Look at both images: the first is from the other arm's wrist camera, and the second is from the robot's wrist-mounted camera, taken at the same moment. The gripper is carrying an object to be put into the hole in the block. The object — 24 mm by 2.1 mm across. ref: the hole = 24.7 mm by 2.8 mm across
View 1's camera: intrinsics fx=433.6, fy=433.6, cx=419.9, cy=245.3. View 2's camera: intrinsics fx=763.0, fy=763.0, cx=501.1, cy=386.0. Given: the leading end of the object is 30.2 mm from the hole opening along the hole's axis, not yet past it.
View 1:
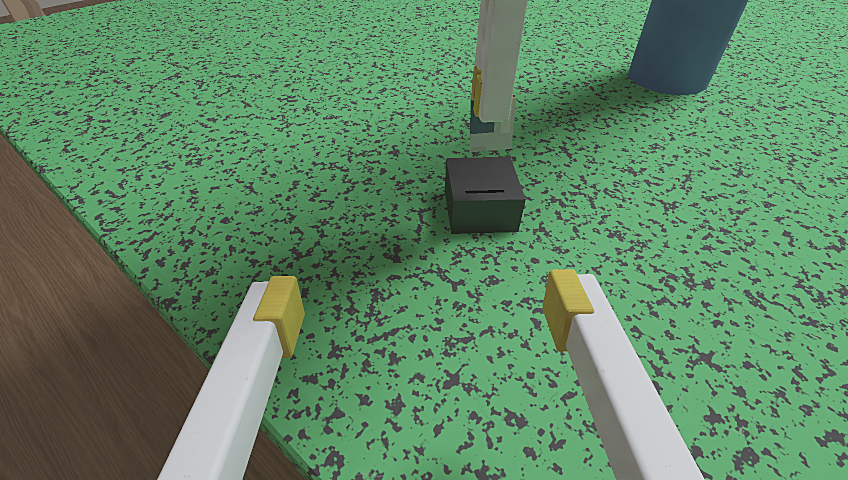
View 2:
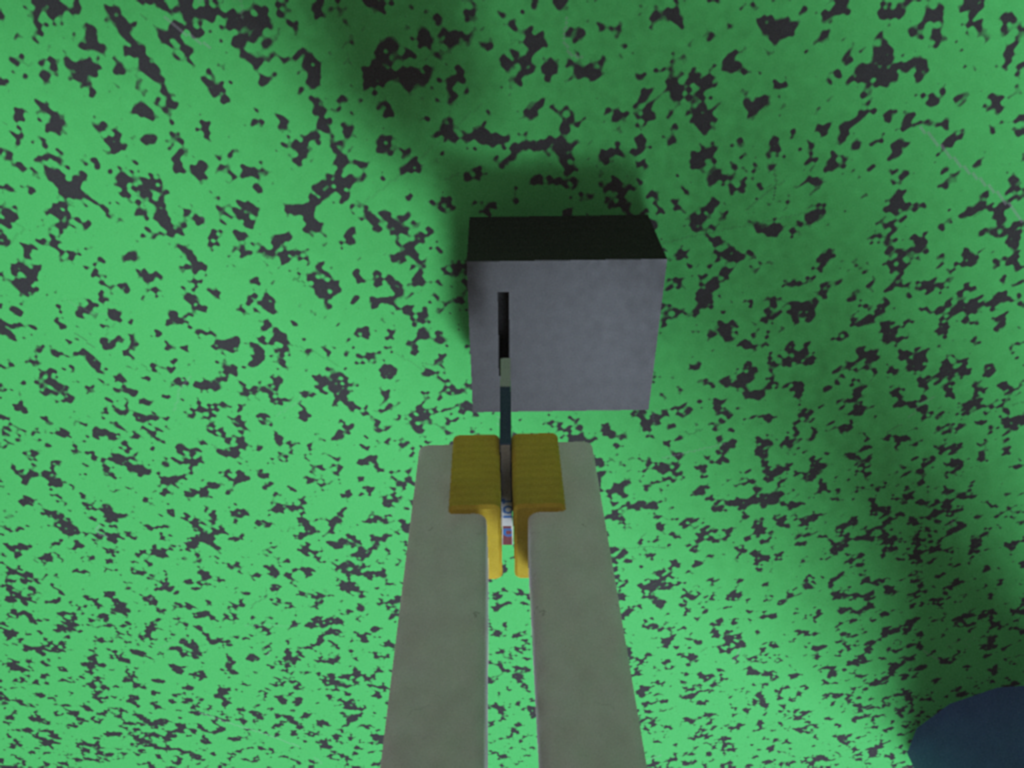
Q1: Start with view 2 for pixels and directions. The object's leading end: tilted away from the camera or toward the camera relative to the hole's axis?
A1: away
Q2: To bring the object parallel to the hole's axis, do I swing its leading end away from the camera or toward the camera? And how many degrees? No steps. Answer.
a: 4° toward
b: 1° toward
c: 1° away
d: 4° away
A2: a
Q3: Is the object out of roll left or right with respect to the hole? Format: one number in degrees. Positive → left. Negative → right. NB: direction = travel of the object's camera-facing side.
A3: 1
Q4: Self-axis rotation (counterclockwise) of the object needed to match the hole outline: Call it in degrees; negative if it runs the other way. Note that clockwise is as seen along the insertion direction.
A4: -1
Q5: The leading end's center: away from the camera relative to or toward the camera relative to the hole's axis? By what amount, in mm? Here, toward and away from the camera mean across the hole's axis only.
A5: 0 mm
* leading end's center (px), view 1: [490, 149]
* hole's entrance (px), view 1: [484, 191]
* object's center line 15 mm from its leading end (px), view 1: [491, 126]
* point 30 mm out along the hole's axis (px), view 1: [490, 150]
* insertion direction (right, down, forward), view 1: [-0.01, 0.72, 0.70]
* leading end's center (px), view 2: [506, 405]
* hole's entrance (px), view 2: [503, 335]
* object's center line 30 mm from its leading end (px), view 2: [506, 490]
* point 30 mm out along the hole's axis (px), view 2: [505, 405]
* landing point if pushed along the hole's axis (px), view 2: [504, 335]
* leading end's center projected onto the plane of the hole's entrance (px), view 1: [484, 191]
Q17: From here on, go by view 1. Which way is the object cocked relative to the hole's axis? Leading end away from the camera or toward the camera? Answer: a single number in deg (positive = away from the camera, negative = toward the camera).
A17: 2
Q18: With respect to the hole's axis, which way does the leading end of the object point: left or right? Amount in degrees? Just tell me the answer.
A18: right, 4°
